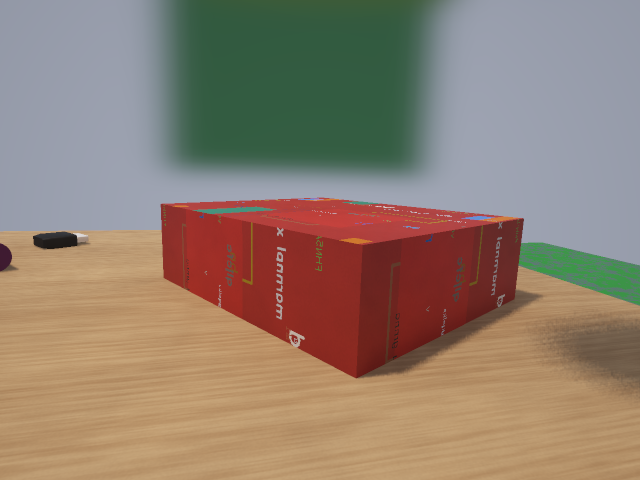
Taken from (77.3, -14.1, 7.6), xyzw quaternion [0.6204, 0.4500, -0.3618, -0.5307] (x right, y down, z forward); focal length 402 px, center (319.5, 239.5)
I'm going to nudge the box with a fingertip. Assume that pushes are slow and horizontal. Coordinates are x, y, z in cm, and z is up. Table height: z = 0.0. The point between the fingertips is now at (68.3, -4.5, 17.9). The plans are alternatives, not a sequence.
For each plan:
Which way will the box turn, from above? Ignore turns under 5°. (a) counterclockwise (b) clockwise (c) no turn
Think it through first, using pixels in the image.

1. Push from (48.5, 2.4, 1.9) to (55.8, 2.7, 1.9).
Center of mass: (332, 250)
Path: (389, 241) to (448, 260)
Looking along the push, its line passes 7.4 cm left of the center of mass.
Pushing on the left turns it clockwise.
Answer: b

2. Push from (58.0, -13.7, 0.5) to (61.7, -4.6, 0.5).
Center of mass: (332, 250)
Path: (189, 315) to (395, 325)
Looking along the push, its line passes 7.2 cm right of the center of mass.
Pushing on the right turns it counterclockwise.
Answer: a
